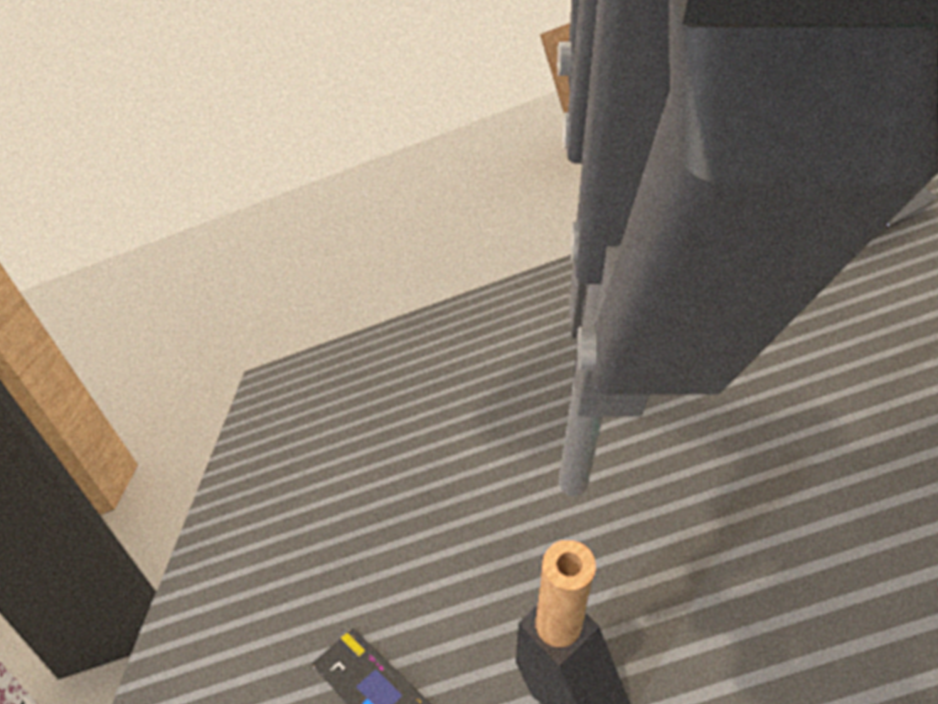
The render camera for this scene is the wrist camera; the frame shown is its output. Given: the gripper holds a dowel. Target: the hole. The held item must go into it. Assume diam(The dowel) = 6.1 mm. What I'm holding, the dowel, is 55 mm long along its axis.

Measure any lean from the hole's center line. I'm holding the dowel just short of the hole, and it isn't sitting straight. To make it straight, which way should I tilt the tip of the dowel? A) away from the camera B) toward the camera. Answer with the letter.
B
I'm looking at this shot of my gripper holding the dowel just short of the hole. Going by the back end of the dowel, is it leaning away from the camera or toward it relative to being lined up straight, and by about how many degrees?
Toward the camera, 3°
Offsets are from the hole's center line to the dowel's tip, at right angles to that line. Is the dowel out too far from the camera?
Yes
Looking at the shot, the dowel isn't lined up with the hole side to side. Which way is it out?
Left
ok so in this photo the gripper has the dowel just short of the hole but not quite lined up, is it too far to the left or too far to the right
too far to the left
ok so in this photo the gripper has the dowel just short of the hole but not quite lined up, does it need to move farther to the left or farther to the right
farther to the right
